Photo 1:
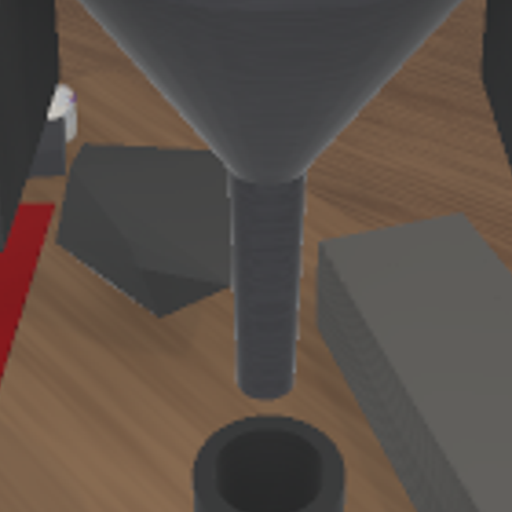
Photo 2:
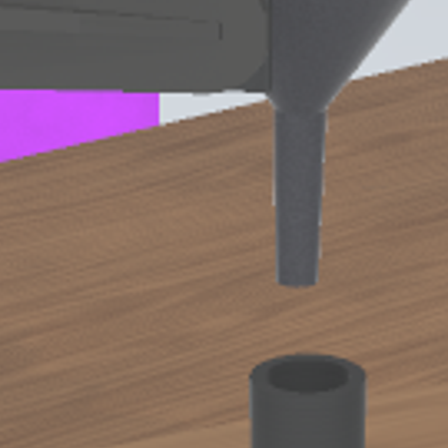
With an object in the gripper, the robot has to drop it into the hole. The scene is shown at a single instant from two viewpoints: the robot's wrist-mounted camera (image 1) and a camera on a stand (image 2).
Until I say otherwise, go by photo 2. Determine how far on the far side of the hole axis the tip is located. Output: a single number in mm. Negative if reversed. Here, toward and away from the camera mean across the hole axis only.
1
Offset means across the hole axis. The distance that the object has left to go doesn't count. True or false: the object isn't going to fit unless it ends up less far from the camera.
True
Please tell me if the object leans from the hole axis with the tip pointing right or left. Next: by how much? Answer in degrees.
Left, 1 degree
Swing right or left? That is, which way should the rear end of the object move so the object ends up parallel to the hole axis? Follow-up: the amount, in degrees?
Left, 1 degree
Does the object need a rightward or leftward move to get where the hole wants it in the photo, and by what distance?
Rightward, 2 mm
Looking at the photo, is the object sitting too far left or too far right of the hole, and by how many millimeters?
Too far left, 2 mm
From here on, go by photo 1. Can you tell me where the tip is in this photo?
(265, 379)
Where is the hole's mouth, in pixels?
(269, 471)
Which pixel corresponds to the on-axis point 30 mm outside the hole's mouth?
(268, 303)
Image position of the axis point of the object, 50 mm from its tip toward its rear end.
(268, 50)
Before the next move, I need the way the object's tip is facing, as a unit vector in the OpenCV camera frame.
[-0.01, 0.93, 0.38]
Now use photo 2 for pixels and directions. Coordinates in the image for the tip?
(297, 279)
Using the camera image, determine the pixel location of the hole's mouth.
(307, 375)
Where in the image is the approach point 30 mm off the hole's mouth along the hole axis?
(308, 226)
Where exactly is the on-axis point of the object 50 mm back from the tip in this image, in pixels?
(301, 24)
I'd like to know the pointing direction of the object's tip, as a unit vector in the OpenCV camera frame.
[-0.03, 0.94, 0.33]
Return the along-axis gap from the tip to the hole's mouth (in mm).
19 mm
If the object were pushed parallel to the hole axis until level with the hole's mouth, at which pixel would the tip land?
(297, 373)
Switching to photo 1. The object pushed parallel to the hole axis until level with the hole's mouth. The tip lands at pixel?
(265, 483)
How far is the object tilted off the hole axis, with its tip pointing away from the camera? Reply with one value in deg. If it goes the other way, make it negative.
-1
